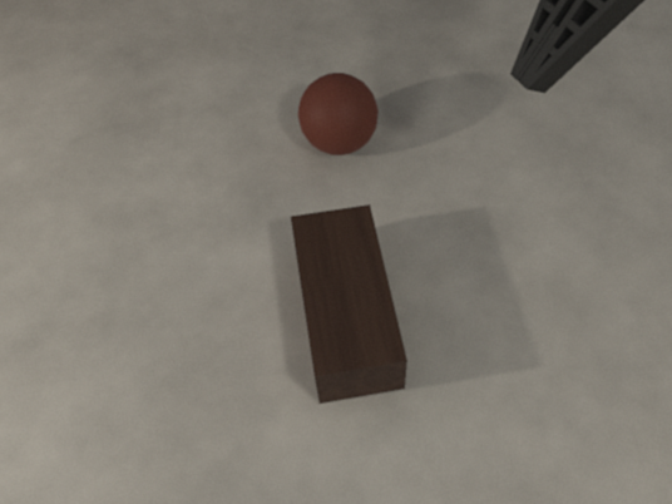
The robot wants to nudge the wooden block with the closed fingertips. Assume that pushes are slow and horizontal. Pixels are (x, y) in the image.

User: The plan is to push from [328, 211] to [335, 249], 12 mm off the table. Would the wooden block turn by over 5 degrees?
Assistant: No
